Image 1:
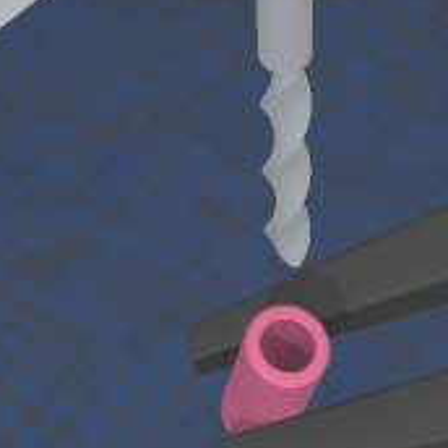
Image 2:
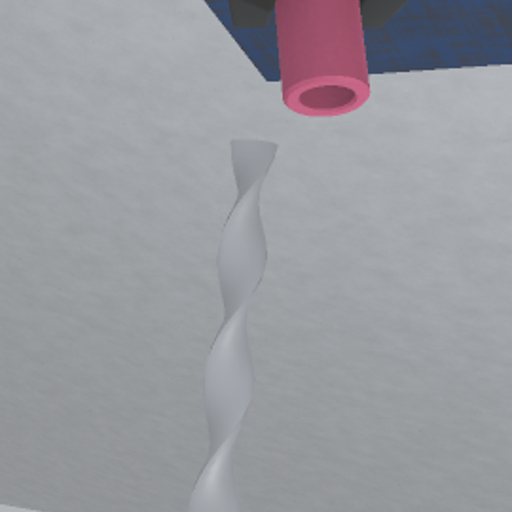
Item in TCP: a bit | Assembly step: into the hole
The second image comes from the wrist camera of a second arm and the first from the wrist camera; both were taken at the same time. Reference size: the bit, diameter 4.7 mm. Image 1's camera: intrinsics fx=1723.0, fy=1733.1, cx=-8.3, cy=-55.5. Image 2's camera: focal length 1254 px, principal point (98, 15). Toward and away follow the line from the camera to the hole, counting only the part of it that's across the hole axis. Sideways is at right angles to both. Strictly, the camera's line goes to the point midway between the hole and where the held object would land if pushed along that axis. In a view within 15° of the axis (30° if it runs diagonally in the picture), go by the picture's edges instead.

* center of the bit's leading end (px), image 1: (287, 249)
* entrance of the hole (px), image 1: (288, 344)
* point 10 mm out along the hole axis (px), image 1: (302, 311)
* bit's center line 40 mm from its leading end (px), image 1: (284, 24)
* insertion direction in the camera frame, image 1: [0.00, 0.52, 0.85]
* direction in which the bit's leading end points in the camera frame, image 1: [0.14, 0.62, 0.77]
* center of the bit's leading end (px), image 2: (254, 143)
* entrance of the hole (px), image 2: (326, 99)
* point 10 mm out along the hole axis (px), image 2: (336, 189)
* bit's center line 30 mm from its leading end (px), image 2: (220, 457)
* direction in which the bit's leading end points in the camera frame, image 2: [0.15, -0.90, 0.42]
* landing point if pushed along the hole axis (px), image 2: (250, 91)
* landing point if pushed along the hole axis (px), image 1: (279, 269)
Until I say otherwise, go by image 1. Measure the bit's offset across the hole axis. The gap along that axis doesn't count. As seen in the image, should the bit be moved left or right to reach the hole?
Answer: Right
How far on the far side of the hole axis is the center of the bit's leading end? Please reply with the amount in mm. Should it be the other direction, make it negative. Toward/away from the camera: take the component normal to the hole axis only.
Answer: 7
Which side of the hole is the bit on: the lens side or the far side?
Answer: the far side
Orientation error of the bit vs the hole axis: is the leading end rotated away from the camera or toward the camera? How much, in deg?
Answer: toward, 3 deg
